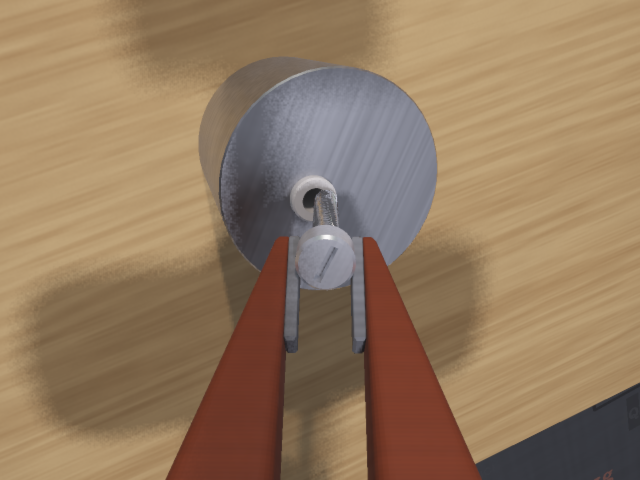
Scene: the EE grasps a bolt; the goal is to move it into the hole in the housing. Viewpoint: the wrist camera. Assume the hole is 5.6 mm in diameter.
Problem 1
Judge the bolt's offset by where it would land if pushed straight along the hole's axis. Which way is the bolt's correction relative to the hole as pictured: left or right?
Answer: Left
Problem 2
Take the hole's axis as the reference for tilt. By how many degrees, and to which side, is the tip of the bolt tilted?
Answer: 18° to the right
